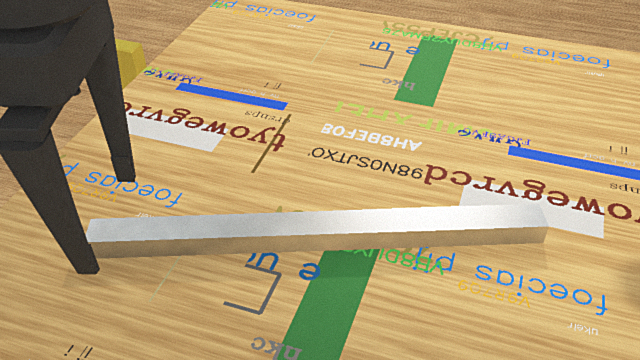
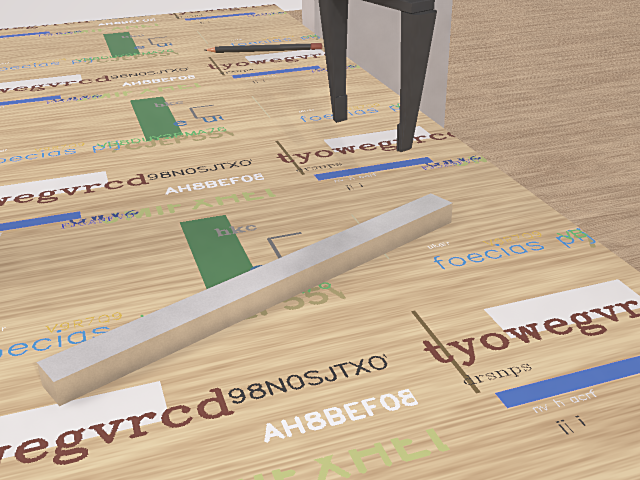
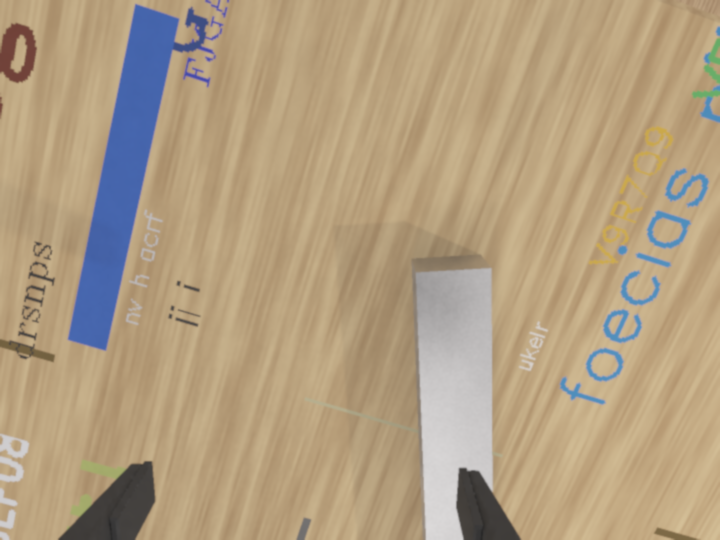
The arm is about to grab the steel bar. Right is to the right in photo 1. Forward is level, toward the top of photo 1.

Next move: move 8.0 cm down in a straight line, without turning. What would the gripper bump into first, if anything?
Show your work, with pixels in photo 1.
Path of the gripper's tip: (109, 222) to (141, 319)
Height above the table: 5.6 cm to -2.5 cm
After 4.2 cm, a finger hits the steel bar at (149, 236).
Answer: The steel bar
